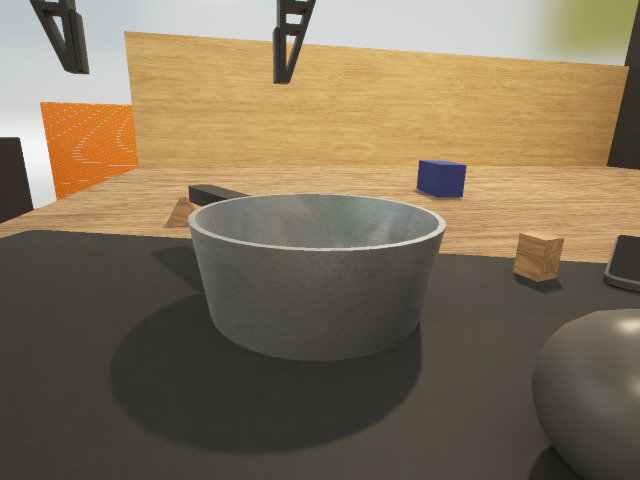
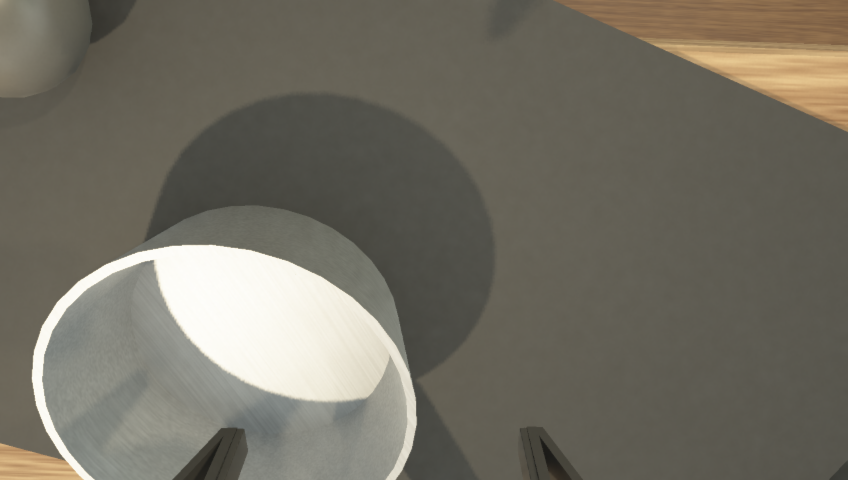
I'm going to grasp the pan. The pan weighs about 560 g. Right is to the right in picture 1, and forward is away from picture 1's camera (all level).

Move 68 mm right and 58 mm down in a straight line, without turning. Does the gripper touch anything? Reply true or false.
false
